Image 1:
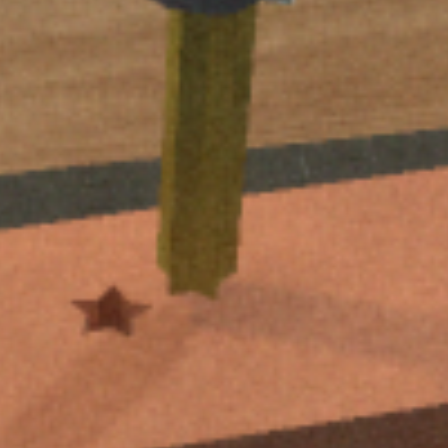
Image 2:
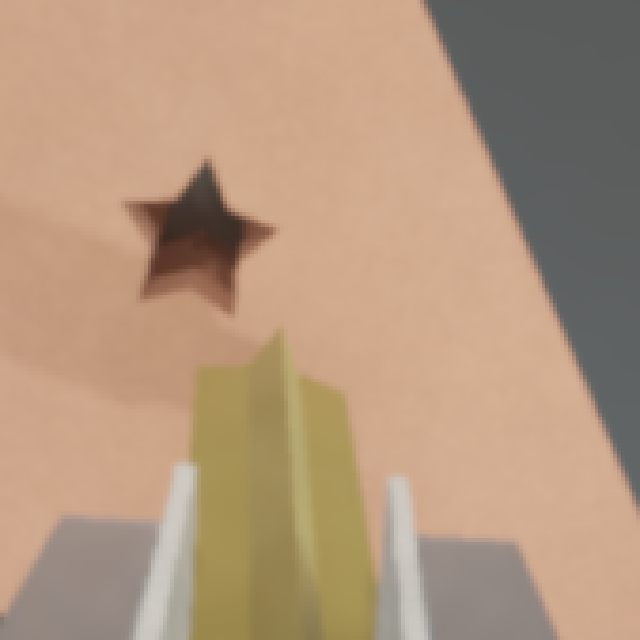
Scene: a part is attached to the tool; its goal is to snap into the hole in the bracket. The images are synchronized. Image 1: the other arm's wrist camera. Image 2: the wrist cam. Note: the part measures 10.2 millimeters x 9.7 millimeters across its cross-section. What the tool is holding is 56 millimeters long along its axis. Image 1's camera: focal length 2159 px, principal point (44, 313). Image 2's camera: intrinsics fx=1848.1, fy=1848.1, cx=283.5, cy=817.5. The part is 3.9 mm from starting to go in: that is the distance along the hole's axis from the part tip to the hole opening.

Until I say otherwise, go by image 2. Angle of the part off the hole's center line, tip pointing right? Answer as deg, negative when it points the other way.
-2
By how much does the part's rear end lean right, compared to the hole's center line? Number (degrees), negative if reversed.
2
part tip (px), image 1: (195, 277)
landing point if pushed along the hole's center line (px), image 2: (268, 388)
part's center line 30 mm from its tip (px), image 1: (207, 75)
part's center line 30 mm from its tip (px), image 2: (272, 566)
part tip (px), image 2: (266, 403)
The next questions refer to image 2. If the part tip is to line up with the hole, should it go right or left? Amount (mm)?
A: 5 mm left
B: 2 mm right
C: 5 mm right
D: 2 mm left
A
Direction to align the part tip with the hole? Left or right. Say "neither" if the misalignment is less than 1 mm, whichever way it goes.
left
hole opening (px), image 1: (110, 312)
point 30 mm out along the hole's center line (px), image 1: (109, 118)
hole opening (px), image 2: (196, 242)
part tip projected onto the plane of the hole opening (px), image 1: (194, 300)
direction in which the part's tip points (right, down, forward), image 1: [-0.01, 0.78, 0.63]
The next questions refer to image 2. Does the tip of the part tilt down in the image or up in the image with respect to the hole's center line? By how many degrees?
up, 1 degree
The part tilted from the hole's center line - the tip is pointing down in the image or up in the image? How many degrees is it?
up, 1 degree
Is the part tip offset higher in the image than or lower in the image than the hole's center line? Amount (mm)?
lower, 10 mm
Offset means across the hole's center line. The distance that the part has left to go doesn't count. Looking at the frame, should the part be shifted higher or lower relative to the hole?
Higher
